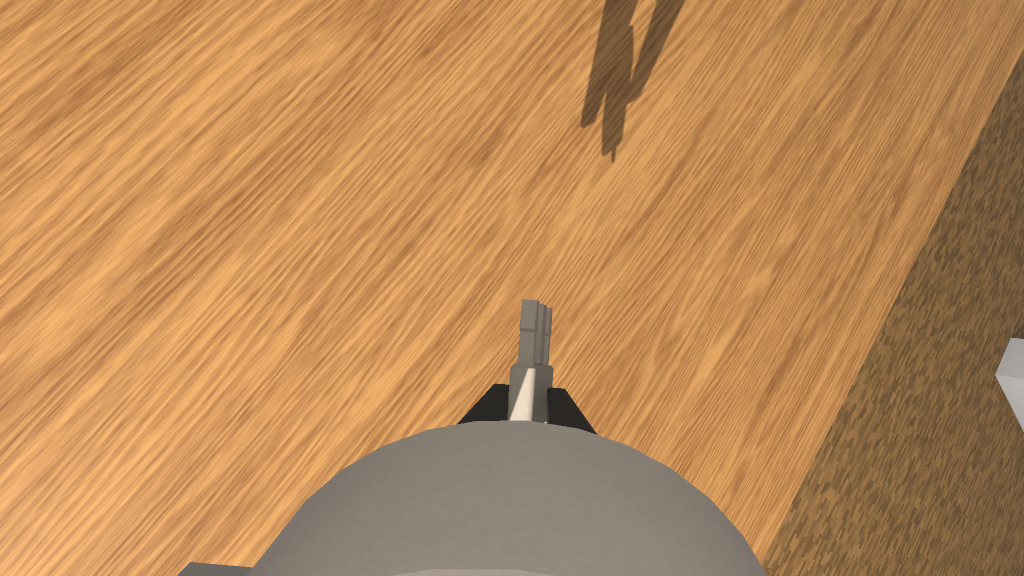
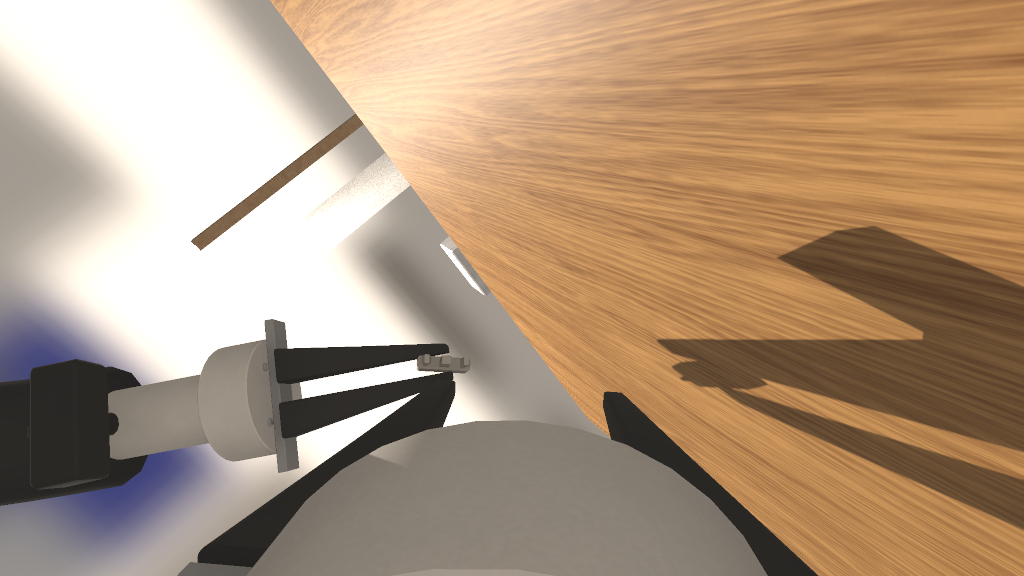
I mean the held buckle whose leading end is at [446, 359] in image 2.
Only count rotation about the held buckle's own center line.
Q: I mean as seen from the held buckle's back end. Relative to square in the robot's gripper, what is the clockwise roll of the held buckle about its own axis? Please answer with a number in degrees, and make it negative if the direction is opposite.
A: -13
